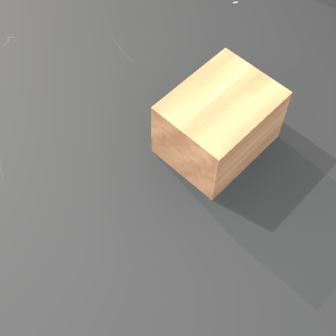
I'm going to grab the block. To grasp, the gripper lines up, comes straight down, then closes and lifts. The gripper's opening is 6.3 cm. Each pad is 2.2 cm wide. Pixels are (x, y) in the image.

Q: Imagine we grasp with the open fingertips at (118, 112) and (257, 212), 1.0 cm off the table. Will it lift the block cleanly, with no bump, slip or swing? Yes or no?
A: Yes
